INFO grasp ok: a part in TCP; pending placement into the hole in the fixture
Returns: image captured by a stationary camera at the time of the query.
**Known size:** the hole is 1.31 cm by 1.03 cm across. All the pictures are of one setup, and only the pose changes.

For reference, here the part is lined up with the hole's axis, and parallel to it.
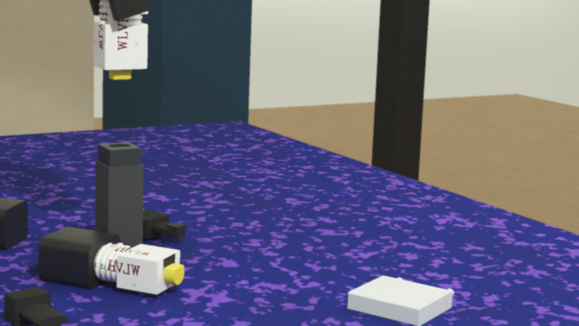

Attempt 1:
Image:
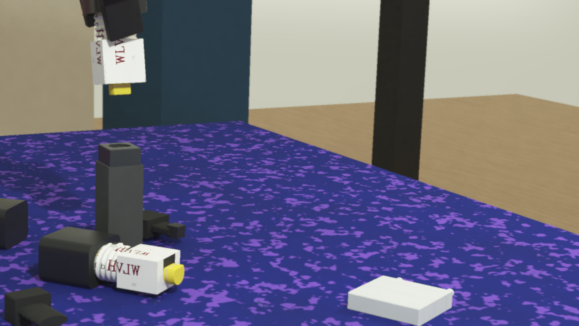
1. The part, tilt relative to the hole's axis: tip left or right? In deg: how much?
Right, 4°
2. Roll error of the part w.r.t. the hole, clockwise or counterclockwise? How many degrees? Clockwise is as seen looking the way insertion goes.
Counterclockwise, 2°
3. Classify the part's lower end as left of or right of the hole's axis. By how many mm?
Right, 0.1 mm
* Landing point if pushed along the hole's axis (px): x=119, y=142
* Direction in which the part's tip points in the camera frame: [0.06, 1.00, 0.06]
